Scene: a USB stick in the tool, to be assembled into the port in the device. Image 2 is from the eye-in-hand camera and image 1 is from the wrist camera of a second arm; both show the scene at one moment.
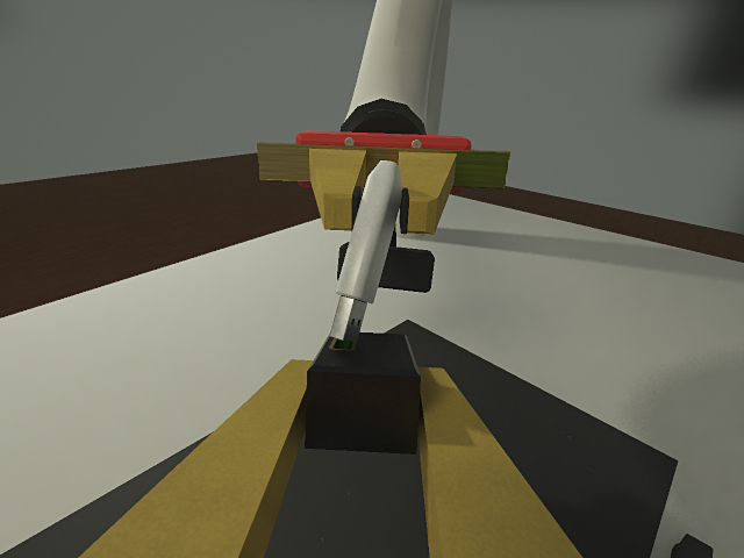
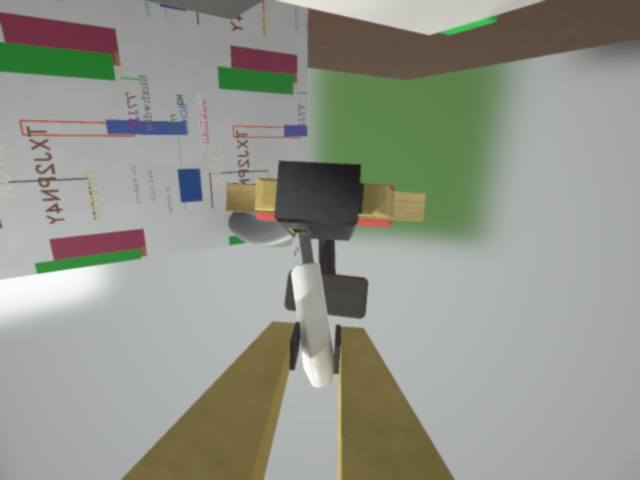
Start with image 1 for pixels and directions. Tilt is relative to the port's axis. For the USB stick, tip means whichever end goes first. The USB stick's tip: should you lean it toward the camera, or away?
away
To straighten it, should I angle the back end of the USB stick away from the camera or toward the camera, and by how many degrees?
Toward the camera, 7 degrees
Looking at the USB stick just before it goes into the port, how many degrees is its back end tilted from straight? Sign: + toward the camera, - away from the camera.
-7°
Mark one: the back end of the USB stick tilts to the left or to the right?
right
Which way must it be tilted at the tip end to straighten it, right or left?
right
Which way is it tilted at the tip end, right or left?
left
